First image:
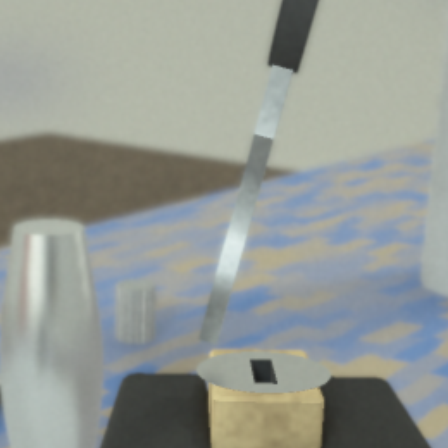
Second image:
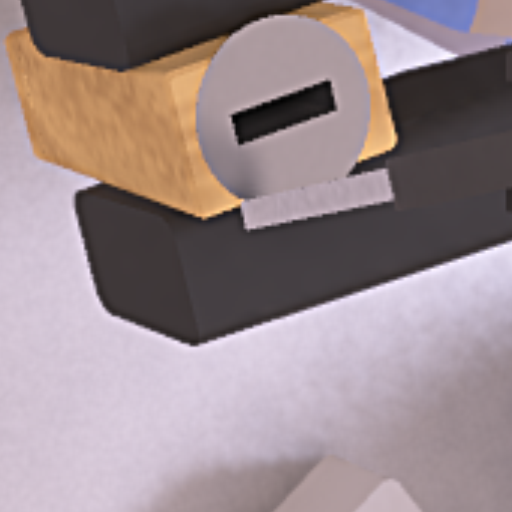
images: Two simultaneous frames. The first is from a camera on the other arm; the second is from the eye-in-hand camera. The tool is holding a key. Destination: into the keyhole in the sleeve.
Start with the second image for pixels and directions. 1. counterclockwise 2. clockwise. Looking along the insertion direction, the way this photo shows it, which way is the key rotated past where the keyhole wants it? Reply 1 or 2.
2

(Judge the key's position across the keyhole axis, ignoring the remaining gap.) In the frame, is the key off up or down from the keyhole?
down

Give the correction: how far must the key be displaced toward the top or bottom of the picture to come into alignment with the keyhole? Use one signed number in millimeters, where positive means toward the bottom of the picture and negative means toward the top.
-6.6 mm

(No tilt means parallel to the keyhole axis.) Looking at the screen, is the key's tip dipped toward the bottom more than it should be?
Yes

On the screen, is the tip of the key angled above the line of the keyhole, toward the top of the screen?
No

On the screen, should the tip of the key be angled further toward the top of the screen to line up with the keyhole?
Yes
